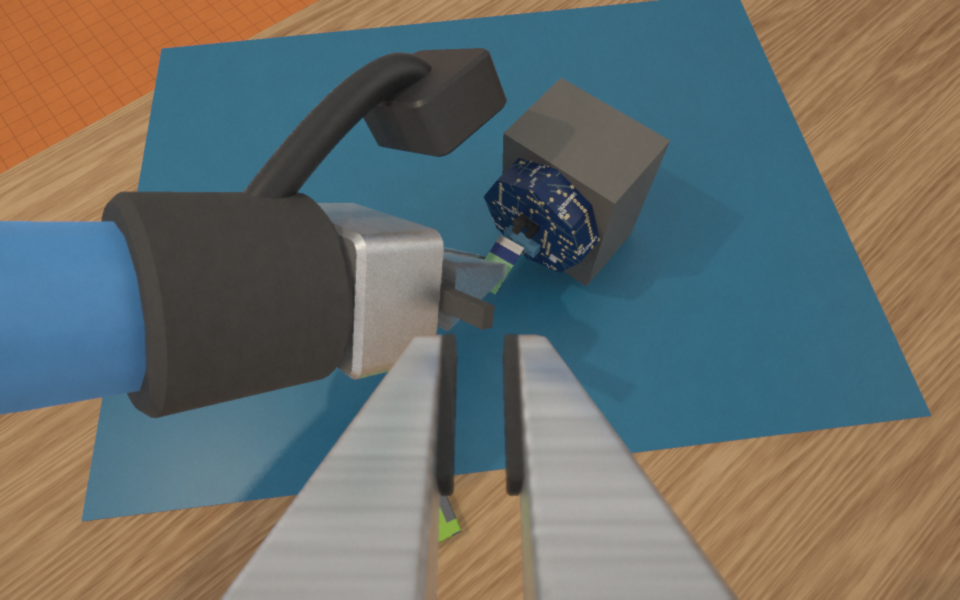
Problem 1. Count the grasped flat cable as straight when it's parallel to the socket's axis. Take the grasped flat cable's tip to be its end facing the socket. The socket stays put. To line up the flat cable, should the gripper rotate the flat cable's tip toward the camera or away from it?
Rotate the tip 16° away from the camera.
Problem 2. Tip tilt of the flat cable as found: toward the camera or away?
As found, the tip is tilted 16° toward the camera.
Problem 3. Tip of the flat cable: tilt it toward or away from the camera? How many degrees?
Away, 16°
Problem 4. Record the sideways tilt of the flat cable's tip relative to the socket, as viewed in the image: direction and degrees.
Left, 11°
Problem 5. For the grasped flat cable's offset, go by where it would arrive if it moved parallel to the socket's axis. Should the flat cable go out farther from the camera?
Yes
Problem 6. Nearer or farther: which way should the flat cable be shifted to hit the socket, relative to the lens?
Farther
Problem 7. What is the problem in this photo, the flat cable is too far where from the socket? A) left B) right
A
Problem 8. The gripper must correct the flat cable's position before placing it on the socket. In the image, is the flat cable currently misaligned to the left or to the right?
To the left
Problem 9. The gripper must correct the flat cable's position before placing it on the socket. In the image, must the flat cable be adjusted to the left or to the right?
To the right
